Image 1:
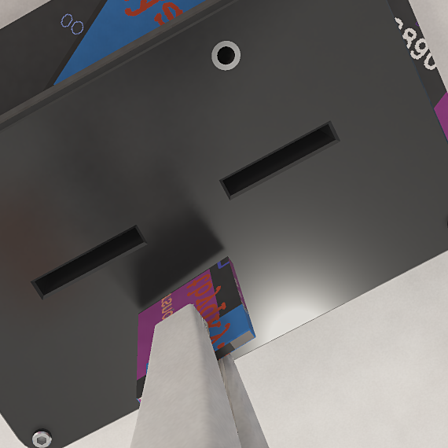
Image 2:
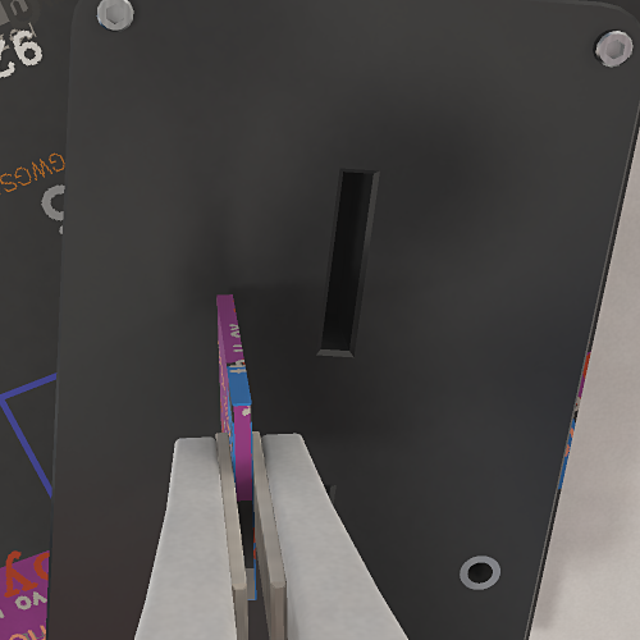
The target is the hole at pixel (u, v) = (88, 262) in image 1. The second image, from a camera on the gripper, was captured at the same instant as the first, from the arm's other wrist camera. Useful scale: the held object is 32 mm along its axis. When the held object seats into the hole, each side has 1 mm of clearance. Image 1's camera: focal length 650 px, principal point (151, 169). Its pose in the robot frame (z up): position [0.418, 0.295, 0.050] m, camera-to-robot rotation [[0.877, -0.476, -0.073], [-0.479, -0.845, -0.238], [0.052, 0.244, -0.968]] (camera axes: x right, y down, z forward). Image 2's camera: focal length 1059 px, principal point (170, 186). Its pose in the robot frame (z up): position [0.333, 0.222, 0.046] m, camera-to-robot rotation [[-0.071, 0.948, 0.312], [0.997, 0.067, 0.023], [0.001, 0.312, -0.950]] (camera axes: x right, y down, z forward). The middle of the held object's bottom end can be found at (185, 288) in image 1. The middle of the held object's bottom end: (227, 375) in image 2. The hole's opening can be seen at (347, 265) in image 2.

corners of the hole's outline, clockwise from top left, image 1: (34, 282), (135, 228), (144, 243), (43, 296)
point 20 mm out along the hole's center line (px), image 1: (84, 302)

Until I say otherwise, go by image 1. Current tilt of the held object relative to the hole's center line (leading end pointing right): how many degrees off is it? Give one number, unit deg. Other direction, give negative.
+2.6

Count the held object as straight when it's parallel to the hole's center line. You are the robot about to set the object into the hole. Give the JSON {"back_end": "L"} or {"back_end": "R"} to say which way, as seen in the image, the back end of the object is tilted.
{"back_end": "L"}
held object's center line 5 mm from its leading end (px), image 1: (186, 298)

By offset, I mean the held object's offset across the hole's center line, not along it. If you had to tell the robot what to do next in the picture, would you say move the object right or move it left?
I'd say move it left.

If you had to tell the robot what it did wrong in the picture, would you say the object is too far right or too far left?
I'd say it's too far right.
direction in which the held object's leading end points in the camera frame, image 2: [-0.01, -0.27, 0.96]

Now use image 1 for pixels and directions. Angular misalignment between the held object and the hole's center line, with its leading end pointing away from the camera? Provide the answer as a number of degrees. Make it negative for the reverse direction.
-1.1
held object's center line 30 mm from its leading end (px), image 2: (243, 495)
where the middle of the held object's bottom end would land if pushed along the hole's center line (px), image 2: (226, 366)
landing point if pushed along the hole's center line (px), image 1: (183, 283)
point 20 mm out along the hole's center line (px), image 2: (374, 331)

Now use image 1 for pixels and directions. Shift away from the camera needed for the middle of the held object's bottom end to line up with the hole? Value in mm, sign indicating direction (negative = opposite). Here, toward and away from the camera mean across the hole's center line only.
-7

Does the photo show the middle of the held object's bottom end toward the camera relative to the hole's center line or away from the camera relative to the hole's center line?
away
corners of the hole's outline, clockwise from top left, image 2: (344, 173), (374, 175), (350, 353), (321, 351)
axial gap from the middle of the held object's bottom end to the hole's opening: 3 mm

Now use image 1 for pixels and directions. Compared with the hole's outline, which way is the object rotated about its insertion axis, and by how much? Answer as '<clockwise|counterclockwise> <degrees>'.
counterclockwise 6.5

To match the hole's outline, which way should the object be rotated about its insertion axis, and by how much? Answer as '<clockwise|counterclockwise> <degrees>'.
clockwise 6.5

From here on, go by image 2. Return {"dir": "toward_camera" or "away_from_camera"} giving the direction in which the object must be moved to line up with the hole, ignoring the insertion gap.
{"dir": "toward_camera"}

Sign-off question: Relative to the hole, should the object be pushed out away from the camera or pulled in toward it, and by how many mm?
In toward the camera, 11 mm
